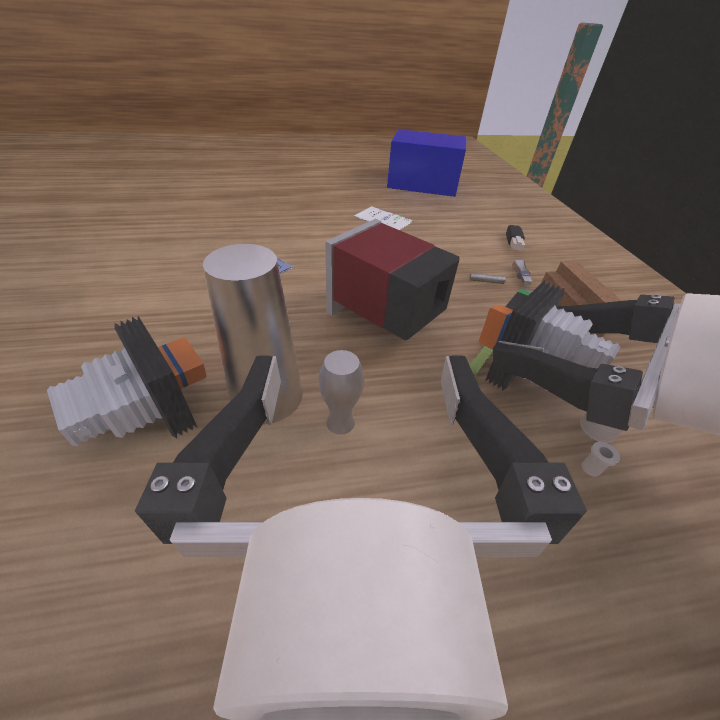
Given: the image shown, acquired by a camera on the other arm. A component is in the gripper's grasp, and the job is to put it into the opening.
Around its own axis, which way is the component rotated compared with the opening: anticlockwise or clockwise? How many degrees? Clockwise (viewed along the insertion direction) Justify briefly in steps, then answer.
Across its leading end, its midline runs from [483, 335] to [495, 303]
Matched to the opening, that would run from [484, 335] to [494, 303]
So it's rolled about 2° clockwise
So: clockwise, 2 degrees
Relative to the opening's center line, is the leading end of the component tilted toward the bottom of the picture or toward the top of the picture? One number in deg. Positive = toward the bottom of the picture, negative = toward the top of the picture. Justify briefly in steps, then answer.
Leading end at [489, 320]
50 mm back along its center line: [563, 354]
If it were straight, that would be at [562, 356]
The difference has a component of 1.4 px toward the top of the picture
At about 1.68 px/mm, that's 1.4 / 1.68 = 0.8 mm
Its rear end leans asin(0.8 / 50) = 1° that way, so its leading end points toward the bottom of the picture
So: +1
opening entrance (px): [440, 295]
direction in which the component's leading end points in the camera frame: [-0.75, -0.48, 0.46]
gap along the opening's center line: 38.6 mm
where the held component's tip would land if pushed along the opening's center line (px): [441, 296]
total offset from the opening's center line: 2.2 mm
